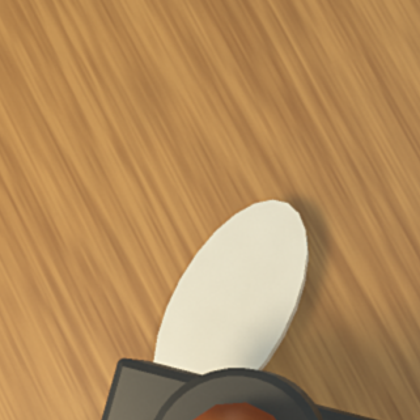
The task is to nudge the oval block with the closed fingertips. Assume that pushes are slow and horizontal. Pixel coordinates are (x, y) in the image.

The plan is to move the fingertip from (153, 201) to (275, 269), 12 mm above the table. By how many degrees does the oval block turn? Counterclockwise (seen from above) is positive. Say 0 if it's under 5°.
-36
